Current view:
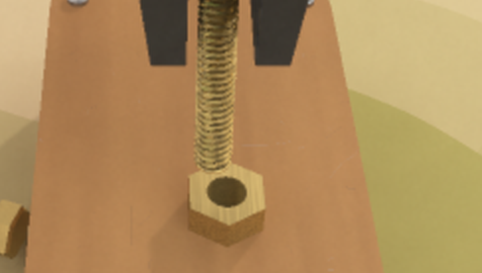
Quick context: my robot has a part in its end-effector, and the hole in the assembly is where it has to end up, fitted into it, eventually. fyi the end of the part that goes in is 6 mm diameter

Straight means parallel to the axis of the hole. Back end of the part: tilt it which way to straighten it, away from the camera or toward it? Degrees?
Toward the camera, 3°
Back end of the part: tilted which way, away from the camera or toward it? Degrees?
Away from the camera, 3°
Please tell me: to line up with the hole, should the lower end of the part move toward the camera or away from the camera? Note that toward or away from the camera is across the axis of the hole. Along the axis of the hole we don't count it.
away
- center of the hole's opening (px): (226, 191)
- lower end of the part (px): (212, 161)
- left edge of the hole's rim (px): (206, 190)
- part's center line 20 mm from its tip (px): (216, 63)
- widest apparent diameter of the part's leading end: 36 px
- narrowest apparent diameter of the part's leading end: 25 px
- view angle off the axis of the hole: 42°
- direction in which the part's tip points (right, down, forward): [-0.01, 0.82, 0.57]
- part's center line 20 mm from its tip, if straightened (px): (218, 67)
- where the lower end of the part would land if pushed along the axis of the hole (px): (210, 193)
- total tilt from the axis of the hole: 3°
